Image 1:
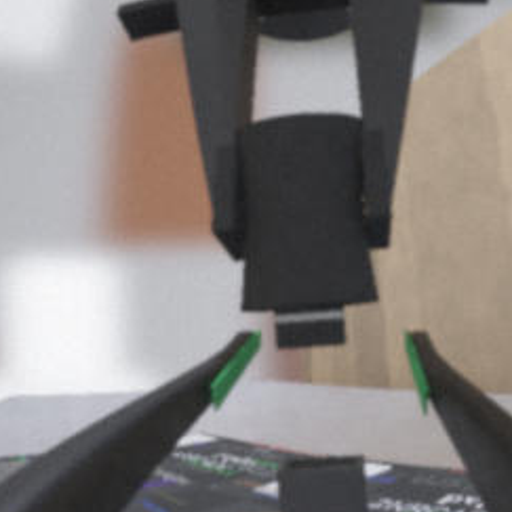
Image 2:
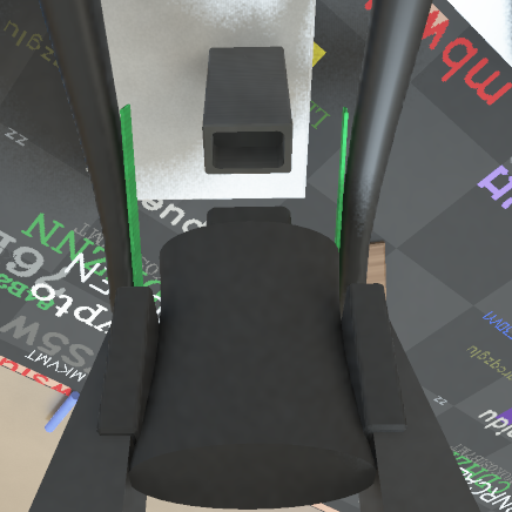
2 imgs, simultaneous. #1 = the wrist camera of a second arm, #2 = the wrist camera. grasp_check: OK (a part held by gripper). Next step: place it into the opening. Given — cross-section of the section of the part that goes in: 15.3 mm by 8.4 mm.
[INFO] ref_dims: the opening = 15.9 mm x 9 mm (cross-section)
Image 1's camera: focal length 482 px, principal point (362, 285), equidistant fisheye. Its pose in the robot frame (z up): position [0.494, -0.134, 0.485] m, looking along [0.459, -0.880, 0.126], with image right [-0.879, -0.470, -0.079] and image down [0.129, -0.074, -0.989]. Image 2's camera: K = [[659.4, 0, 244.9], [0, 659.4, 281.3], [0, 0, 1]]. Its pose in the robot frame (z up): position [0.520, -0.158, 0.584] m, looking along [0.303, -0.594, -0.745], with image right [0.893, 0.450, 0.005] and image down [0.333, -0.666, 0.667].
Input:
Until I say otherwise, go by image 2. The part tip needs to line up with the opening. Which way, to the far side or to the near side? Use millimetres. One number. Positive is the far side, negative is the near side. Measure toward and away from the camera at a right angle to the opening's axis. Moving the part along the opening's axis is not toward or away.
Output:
0

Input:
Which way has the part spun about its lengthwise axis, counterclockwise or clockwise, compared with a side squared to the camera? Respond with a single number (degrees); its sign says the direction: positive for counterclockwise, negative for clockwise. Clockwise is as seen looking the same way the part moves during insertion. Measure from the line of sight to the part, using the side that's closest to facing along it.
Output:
0.0
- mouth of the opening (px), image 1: (321, 462)
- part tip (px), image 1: (312, 347)
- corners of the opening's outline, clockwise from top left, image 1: (289, 459), (357, 455), (356, 465), (283, 469)
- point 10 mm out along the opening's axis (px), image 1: (317, 419)
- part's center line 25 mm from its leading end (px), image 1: (304, 238)
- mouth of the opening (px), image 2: (247, 150)
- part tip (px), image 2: (248, 224)
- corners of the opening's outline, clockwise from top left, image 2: (210, 132), (285, 131), (284, 167), (212, 168)
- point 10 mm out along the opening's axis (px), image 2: (248, 175)
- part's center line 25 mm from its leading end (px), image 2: (250, 319)
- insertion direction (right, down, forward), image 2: [0.00, -0.67, 0.74]
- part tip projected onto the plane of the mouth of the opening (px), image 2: (247, 151)
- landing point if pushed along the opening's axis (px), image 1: (321, 462)
